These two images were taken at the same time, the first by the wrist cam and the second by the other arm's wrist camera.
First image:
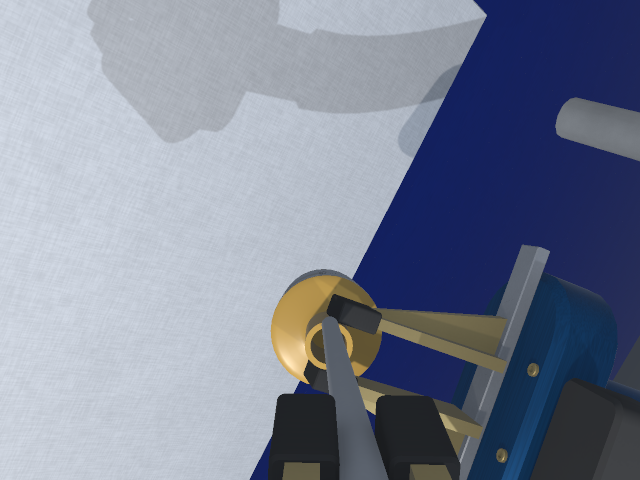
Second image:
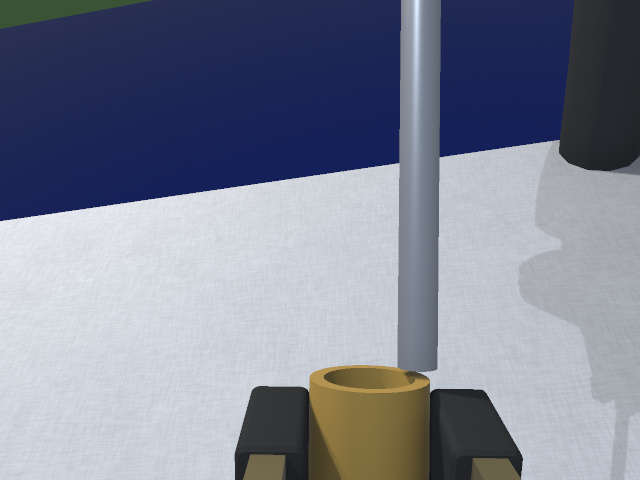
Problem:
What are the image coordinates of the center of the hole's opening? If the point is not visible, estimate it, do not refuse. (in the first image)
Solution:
[328, 345]
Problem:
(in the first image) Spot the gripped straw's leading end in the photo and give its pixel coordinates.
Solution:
[329, 324]
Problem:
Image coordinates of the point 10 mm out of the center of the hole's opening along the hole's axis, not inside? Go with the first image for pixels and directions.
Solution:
[329, 350]
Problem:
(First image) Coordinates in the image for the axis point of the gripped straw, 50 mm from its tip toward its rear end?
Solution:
[335, 351]
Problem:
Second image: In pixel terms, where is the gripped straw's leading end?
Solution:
[417, 367]
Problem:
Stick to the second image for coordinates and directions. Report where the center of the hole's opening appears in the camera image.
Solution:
[369, 377]
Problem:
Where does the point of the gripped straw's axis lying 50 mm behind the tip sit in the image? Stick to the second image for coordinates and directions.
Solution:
[420, 34]
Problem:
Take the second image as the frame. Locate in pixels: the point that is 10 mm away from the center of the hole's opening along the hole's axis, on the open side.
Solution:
[369, 308]
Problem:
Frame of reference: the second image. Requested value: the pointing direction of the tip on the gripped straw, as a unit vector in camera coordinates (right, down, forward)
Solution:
[-0.01, 1.00, -0.02]
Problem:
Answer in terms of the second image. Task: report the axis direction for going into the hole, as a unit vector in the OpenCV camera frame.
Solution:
[-0.01, 1.00, -0.02]
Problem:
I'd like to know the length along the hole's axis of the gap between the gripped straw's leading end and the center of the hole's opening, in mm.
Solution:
1 mm
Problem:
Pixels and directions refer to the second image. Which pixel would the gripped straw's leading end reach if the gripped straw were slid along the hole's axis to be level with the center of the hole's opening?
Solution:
[417, 374]
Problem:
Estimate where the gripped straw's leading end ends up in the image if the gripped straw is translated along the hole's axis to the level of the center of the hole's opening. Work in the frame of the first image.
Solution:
[329, 324]
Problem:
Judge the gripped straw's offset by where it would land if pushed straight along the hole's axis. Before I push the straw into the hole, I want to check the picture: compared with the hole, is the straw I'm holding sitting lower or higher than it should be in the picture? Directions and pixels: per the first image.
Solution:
higher
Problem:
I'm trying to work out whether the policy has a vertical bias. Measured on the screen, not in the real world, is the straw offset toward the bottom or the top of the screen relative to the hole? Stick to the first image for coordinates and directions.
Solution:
Top
